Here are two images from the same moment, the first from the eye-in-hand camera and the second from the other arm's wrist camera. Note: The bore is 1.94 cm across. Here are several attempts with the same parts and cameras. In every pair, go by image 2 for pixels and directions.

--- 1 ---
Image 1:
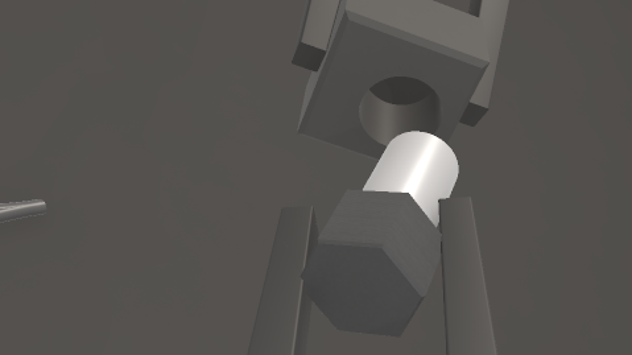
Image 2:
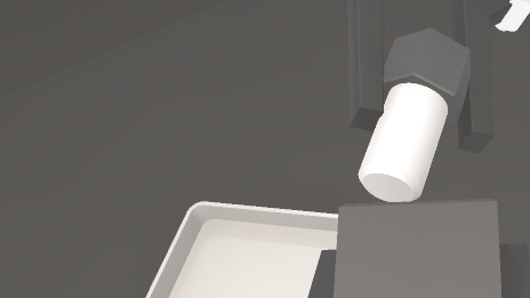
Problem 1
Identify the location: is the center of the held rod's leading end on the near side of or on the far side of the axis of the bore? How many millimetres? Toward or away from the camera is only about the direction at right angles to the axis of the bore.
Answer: 3 mm to the far side

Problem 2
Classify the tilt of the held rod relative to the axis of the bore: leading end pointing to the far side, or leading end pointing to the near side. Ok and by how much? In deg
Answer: 3° to the near side

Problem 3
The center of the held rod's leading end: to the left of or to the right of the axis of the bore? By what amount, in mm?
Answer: 6 mm left

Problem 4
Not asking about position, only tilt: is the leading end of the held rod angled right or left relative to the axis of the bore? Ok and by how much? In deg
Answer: 16° left

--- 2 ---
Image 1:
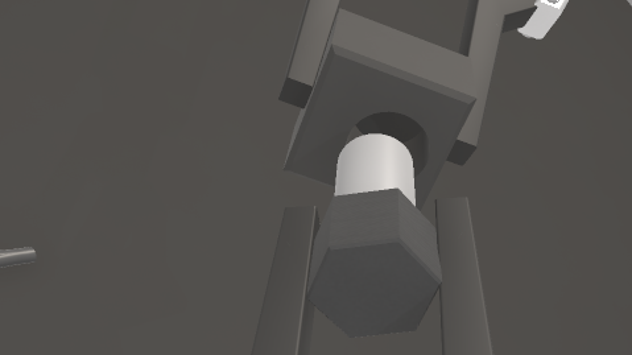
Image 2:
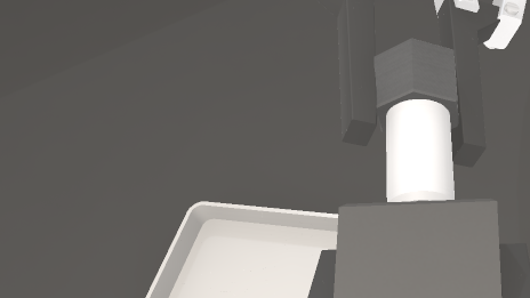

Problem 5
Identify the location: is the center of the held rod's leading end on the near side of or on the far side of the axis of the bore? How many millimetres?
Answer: 1 mm to the far side

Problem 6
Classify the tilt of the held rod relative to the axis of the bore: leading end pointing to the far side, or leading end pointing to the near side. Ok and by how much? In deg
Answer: 0°

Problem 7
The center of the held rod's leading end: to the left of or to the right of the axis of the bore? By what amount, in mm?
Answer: 3 mm right

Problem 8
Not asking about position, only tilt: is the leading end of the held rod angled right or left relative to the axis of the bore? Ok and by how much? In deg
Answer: 2° right

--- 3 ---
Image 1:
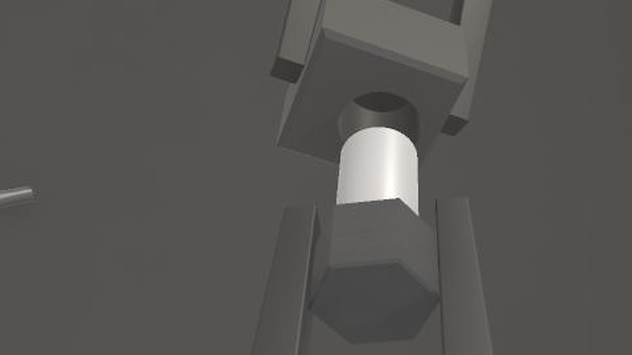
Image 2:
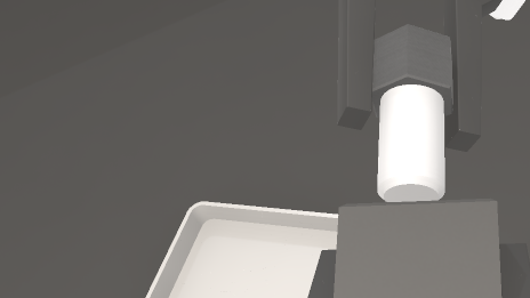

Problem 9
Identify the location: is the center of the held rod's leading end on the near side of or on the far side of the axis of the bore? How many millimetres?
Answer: 0 mm

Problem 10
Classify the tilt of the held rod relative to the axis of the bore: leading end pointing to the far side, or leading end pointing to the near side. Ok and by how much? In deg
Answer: 0°

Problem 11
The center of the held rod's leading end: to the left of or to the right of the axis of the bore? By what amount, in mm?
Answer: 0 mm

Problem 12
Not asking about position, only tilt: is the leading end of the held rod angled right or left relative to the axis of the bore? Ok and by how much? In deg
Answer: 0°
